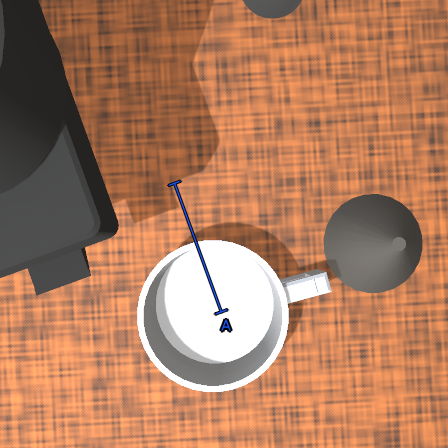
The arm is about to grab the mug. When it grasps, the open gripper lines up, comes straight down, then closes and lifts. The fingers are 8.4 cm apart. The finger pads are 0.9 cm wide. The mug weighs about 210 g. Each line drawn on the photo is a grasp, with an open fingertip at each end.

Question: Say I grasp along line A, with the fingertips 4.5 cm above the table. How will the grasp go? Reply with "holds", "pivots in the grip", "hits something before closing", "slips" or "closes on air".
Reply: holds
